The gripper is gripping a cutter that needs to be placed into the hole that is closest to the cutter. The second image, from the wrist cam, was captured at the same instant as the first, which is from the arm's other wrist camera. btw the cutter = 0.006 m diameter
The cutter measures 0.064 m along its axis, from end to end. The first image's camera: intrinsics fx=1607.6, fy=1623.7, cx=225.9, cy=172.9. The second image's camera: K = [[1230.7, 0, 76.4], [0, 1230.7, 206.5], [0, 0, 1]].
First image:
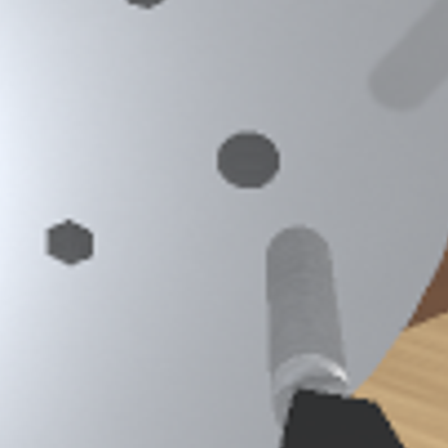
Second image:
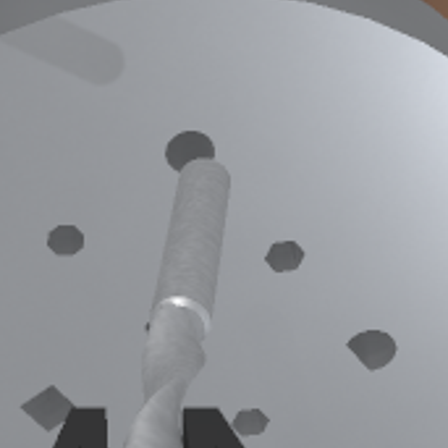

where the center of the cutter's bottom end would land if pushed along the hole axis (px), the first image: x=300, y=175
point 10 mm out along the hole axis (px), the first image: x=243, y=208
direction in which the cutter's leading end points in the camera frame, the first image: [0.01, -0.31, 0.95]
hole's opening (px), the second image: x=190, y=152
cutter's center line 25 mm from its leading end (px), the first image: x=307, y=371
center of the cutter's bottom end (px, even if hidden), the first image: x=298, y=255
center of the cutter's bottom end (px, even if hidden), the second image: x=205, y=178

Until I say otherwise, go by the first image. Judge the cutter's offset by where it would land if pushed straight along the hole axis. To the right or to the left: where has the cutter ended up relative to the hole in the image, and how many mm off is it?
To the right, 5.4 mm

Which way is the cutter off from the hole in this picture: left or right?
right

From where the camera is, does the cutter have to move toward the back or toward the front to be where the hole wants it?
front
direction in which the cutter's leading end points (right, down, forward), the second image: [0.17, -0.51, 0.84]
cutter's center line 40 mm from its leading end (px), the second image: x=166, y=400
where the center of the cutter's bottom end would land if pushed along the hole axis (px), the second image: x=195, y=114

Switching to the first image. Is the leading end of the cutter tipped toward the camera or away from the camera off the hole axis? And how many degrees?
away, 9 degrees
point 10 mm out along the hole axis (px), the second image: x=195, y=192
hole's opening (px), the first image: x=248, y=160
